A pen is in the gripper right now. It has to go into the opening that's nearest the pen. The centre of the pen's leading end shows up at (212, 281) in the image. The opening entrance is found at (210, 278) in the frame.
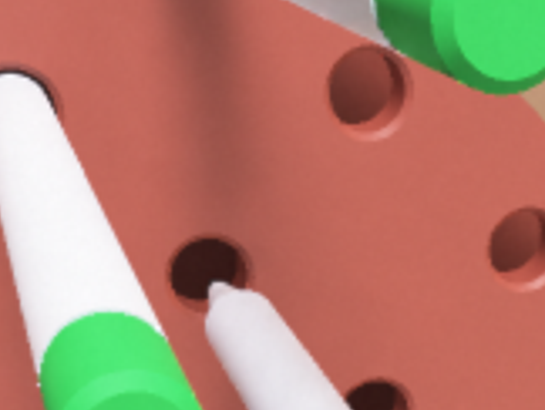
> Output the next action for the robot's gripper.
It's lined up and straight, so guide it straight in.

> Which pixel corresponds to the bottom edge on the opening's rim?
(212, 315)

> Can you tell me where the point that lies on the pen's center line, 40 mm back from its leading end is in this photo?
(273, 374)

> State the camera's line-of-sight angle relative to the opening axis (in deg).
18 degrees

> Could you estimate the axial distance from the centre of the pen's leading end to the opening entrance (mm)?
1.7 mm

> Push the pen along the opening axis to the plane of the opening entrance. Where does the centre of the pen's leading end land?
(209, 278)
